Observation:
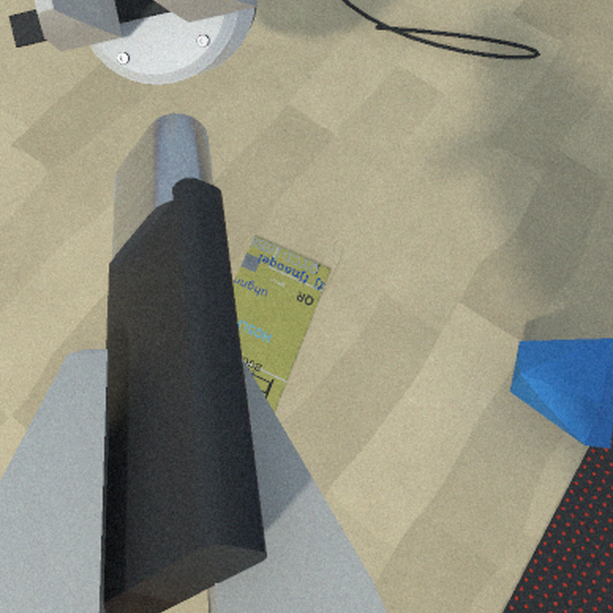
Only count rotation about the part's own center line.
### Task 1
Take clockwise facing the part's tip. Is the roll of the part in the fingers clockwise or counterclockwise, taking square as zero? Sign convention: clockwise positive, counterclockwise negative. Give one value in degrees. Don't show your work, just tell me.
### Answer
-31
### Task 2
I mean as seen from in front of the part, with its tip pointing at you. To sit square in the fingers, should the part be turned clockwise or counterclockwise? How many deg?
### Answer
Clockwise, 31°
